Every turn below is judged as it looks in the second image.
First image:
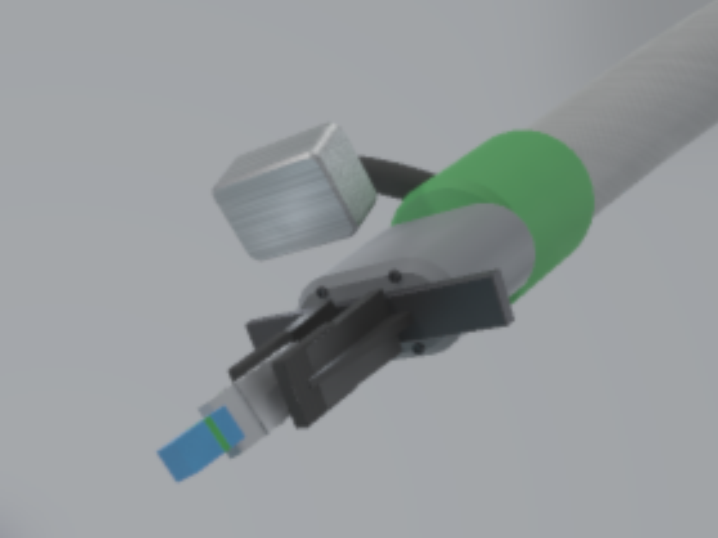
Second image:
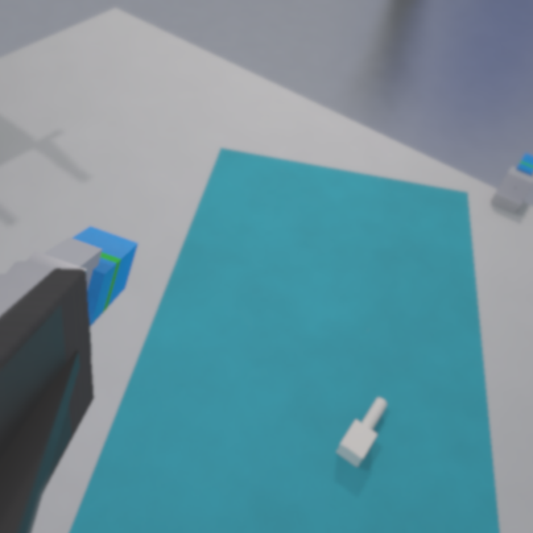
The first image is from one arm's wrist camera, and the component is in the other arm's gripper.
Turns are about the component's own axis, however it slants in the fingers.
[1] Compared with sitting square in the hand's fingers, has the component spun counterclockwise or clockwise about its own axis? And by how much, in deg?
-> clockwise, 17 deg

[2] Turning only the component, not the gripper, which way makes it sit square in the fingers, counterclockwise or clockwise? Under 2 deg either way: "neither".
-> counterclockwise
